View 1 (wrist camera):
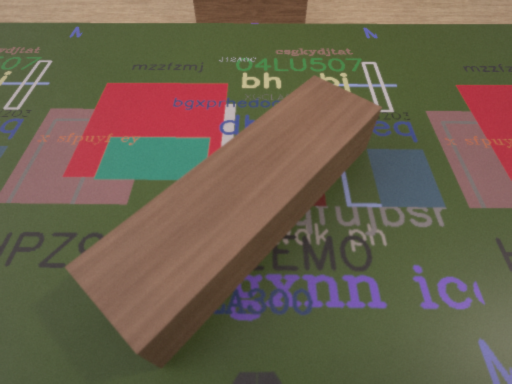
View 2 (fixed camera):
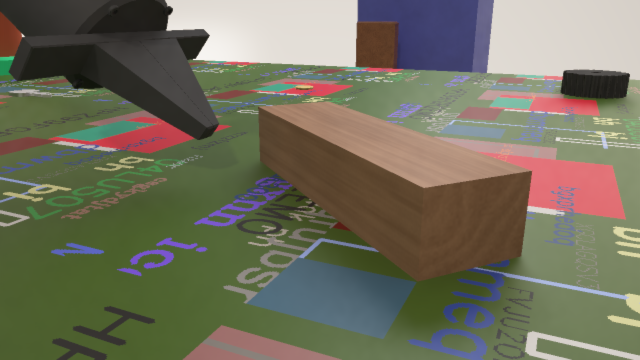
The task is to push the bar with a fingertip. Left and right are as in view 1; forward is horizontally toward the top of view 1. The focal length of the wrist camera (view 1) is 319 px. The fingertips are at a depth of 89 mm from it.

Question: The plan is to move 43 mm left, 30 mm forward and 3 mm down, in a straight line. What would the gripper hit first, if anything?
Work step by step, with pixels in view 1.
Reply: Path of the gripper's tip: [257, 381] to [129, 279]
Height above the table: 20 mm to 18 mm
After 25 mm, a finger hits the bar at [175, 320].
Answer: The bar
